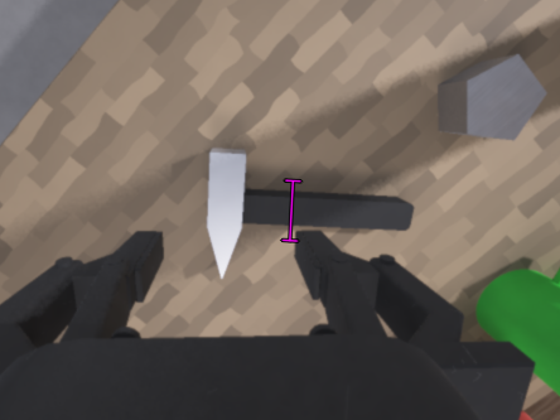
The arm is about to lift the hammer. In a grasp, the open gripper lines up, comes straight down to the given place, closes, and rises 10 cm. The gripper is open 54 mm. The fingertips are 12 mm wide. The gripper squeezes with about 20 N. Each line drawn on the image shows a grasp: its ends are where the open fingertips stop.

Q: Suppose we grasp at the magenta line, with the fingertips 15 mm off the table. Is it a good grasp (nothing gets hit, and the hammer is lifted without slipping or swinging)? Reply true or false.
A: false
